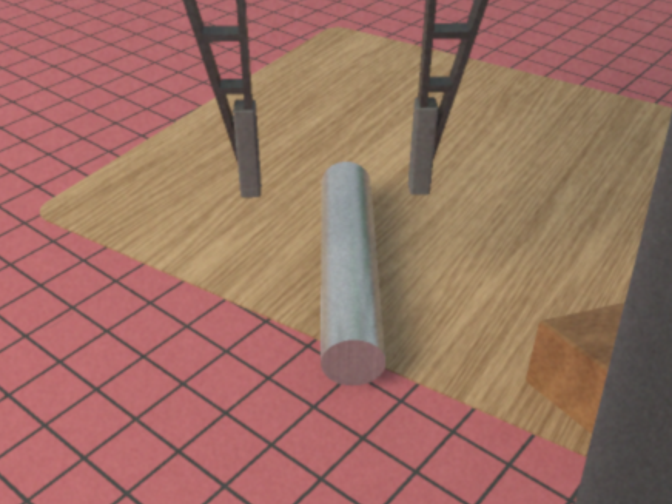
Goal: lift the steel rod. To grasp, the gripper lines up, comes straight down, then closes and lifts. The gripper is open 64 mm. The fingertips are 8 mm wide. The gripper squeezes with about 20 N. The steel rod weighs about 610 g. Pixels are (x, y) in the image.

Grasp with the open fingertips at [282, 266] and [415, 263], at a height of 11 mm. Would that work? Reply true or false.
true
